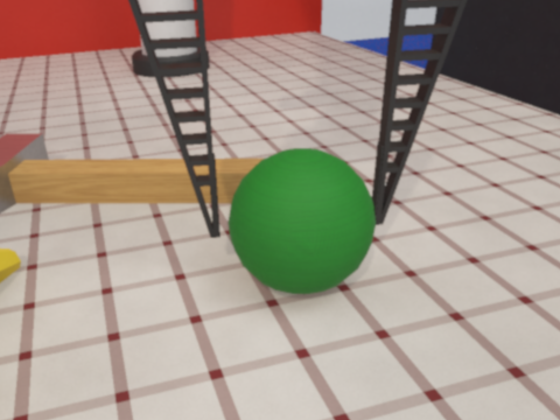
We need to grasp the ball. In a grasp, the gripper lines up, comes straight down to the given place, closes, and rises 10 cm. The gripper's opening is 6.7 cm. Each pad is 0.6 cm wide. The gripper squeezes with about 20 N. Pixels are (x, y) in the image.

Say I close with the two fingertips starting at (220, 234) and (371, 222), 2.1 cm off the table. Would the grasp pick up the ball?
Yes
